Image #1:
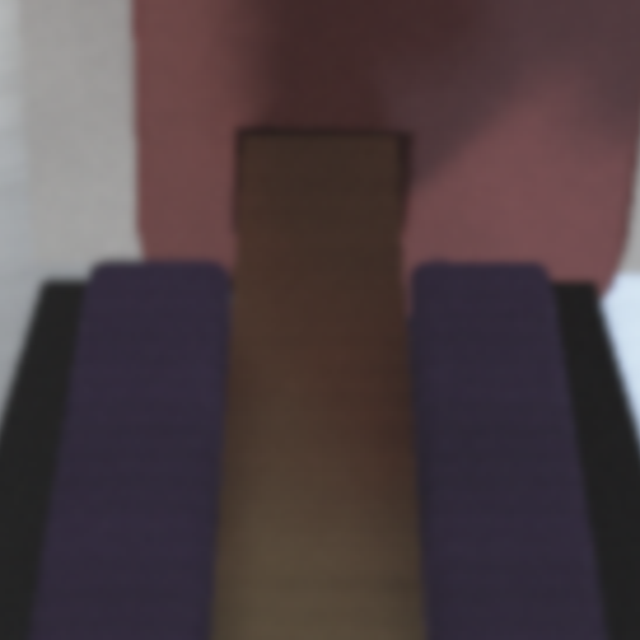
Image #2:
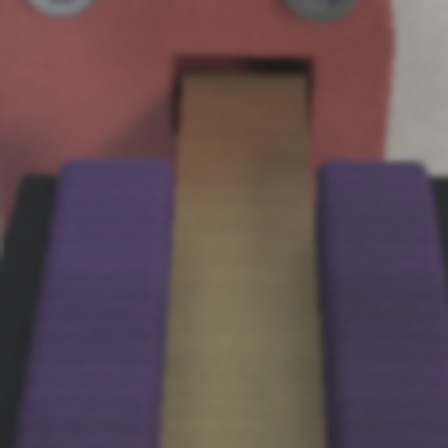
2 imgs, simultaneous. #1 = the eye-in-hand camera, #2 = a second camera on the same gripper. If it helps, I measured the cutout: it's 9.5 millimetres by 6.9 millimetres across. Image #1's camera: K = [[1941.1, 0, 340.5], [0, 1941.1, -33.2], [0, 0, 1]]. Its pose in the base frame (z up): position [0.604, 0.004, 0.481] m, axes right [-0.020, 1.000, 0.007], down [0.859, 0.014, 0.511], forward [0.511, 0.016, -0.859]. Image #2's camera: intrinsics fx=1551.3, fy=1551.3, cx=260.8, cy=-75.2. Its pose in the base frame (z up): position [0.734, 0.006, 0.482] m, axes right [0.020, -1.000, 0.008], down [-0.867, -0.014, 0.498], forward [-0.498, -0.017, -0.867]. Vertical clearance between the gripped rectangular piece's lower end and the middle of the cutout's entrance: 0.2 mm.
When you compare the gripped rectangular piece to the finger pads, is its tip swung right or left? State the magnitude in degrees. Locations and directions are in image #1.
0 degrees

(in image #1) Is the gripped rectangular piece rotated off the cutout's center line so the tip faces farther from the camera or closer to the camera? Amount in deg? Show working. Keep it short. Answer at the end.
If it were straight, the gripped rectangular piece would be seen about 37° from end-on
It's seen about 36° from end-on
Its rear end leans 37 - 36 = 1° closer to the camera, so its tip points farther from the camera
So: farther, 1 degree

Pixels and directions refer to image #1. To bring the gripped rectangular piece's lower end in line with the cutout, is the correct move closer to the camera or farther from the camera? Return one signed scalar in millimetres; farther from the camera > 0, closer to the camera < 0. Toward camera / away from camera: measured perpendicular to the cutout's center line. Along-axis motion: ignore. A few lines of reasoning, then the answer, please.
Image #1: tip at (319, 174), cutout at (322, 182)
Image #2: tip at (244, 108), cutout at (242, 98)
Let g be the gap along the axis, d the offset away from image #1's camera, and s the offset to the right in image #1
s ≈ -0.1 mm
In image #1 it looks -0.4 mm out along the axis: 0.6 g + 0.8 d = -0.4
In image #2 it looks 0.7 mm out along the axis: 0.59 g - 0.81 d = 0.7
Solving: g = 0.2 mm, d = -0.7 mm
So: +0.7
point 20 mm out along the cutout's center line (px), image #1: (321, 442)
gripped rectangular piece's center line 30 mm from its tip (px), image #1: (318, 602)
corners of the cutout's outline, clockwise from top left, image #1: (236, 129), (411, 133), (404, 233), (235, 229)
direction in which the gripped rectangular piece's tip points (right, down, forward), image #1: [-0.01, -0.50, 0.86]
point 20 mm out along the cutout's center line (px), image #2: (241, 302)
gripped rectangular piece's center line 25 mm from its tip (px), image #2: (243, 380)
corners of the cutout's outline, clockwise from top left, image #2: (173, 55), (313, 59), (308, 139), (173, 136)
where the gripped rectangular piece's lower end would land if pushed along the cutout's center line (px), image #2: (244, 106)
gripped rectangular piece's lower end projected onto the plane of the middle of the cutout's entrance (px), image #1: (319, 172)

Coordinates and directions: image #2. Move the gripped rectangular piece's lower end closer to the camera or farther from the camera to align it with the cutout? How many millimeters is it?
closer, 0.7 mm

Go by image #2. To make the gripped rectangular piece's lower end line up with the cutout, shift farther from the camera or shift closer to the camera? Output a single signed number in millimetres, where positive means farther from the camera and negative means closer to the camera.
-0.7
